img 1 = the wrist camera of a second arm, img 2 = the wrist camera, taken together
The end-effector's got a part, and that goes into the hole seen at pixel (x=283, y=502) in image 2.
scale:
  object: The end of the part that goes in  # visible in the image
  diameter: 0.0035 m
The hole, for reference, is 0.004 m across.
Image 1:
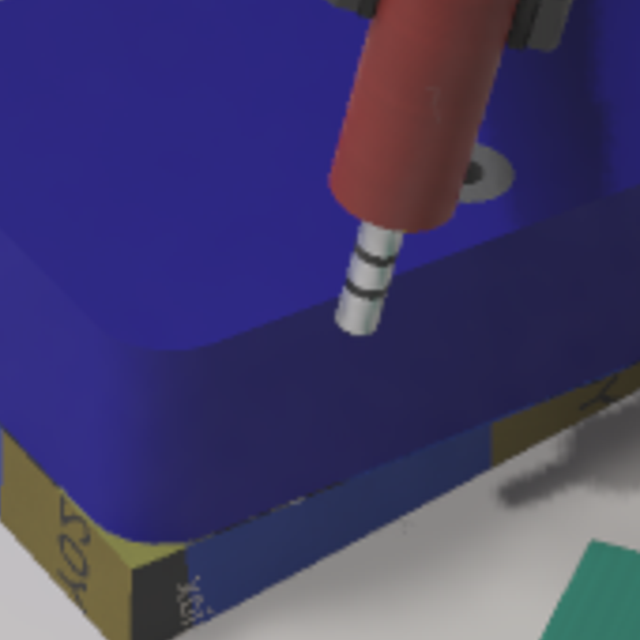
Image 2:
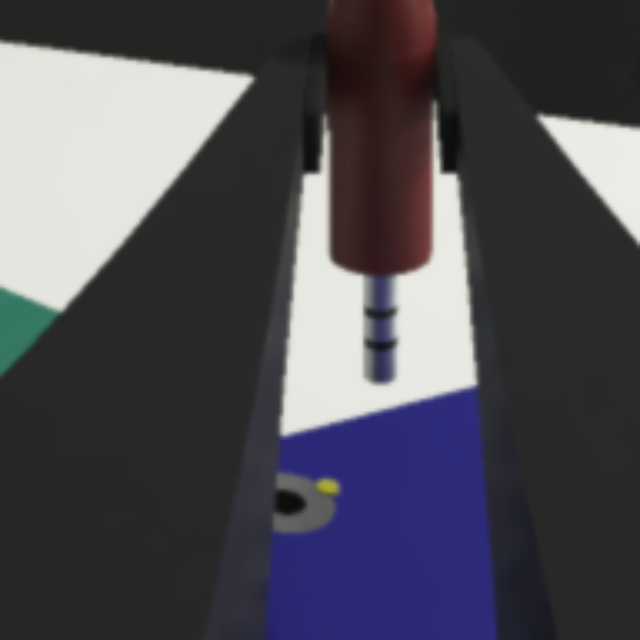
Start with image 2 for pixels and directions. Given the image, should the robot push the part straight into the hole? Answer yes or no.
No. Tilt the part's back end 8° to the right, pivoting on its leading end. Move the part 7.3 mm to the left and 23.9 mm nearer to the camera. Then guide it straight in.
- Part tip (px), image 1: (354, 325)
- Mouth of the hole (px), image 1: (461, 171)
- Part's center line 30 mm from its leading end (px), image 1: (439, 26)
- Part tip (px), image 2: (380, 380)
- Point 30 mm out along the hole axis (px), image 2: (330, 193)
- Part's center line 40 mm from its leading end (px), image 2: (380, 3)
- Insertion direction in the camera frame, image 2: [-0.15, 0.95, 0.28]
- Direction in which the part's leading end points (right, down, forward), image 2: [0.00, 0.96, 0.28]
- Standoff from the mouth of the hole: 0.3 mm
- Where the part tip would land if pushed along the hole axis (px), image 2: (380, 383)
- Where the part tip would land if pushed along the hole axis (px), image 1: (354, 328)
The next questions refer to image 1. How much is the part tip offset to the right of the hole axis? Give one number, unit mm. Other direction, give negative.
-7.7
